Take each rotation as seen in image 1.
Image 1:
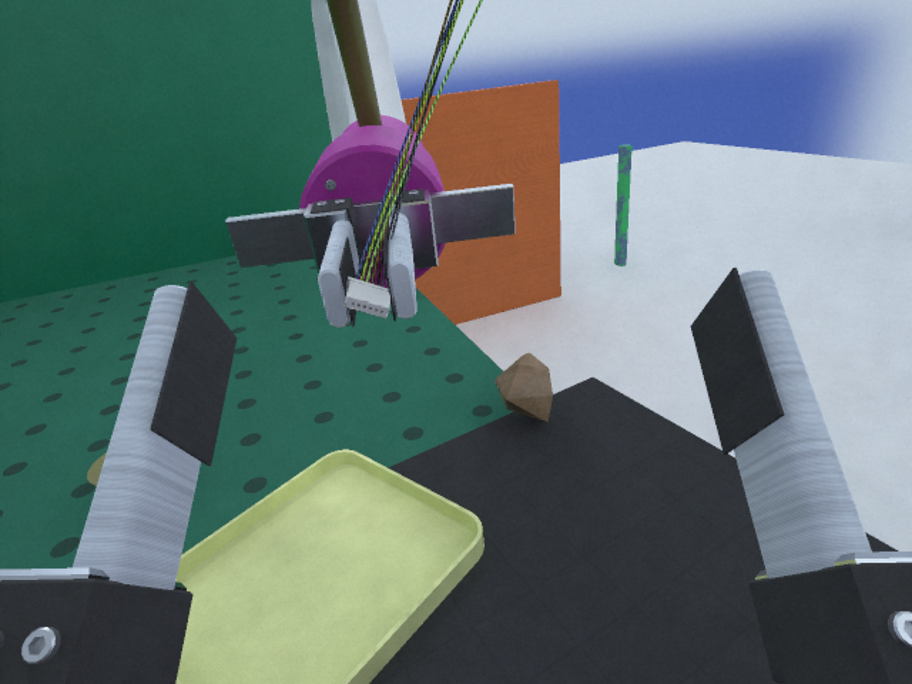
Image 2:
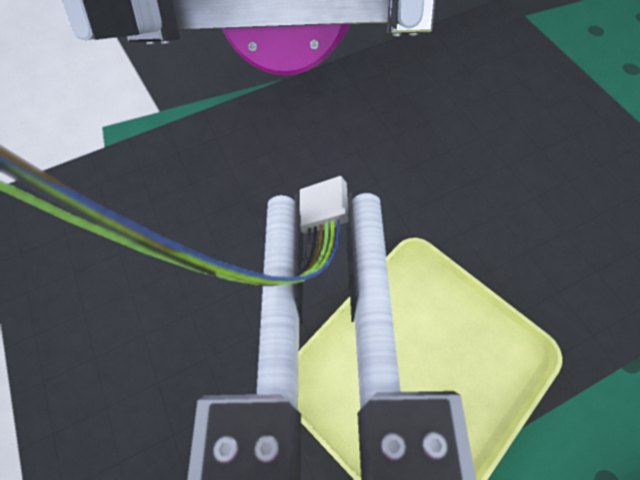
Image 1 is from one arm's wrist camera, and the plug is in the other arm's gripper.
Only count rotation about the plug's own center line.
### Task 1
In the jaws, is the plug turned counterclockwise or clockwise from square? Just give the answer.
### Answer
Clockwise
